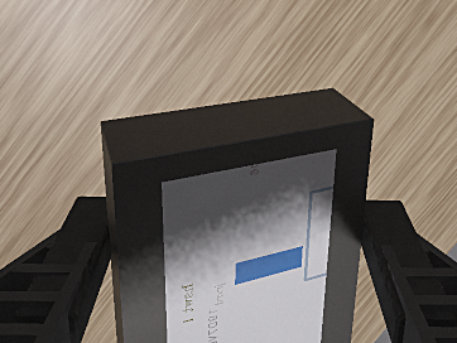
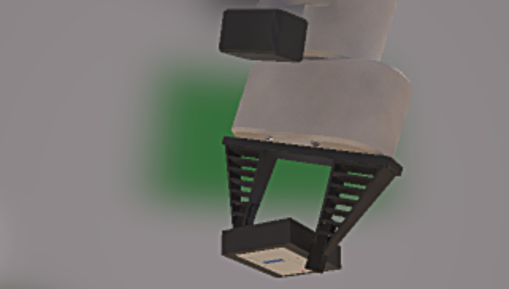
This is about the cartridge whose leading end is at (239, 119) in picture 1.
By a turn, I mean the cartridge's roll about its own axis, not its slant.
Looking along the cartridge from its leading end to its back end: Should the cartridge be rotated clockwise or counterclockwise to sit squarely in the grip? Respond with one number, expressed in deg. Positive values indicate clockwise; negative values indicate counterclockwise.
20.7
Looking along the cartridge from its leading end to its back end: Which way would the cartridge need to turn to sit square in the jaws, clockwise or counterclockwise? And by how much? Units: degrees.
Clockwise, 20.7 deg
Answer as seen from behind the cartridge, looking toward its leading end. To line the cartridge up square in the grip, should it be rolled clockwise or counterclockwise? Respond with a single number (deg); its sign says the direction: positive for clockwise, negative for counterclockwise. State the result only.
-20.7
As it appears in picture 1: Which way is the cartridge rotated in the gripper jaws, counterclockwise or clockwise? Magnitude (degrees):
Counterclockwise, 20.7 deg
